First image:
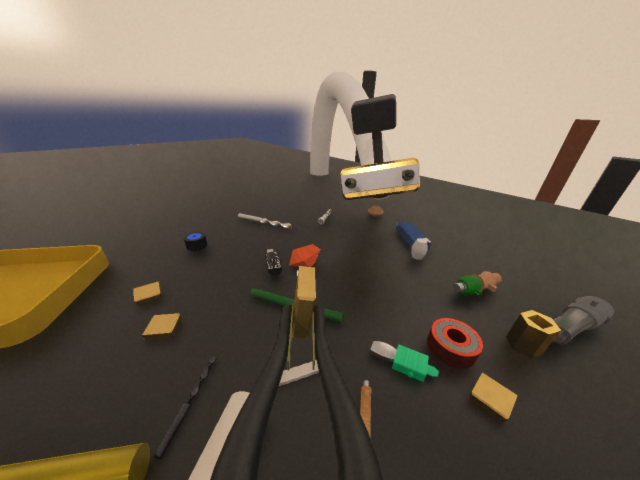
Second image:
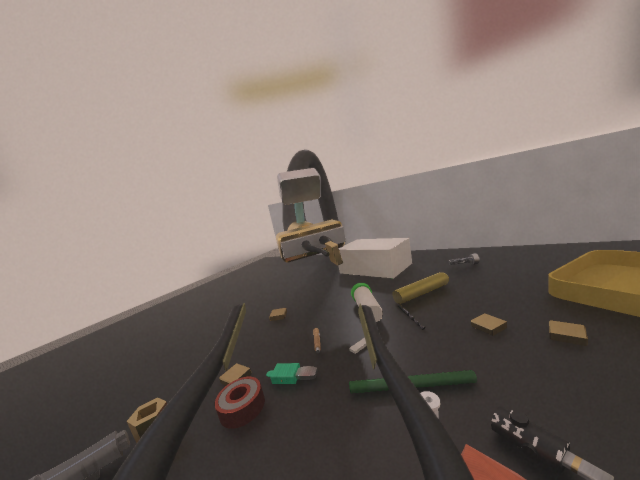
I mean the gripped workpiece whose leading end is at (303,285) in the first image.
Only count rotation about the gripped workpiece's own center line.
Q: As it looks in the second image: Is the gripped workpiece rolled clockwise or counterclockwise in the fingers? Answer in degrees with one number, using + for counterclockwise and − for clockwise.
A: 7

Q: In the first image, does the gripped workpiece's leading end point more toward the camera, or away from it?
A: Away

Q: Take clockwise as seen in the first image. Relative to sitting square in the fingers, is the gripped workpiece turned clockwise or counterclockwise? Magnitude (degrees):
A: Clockwise, 7 degrees
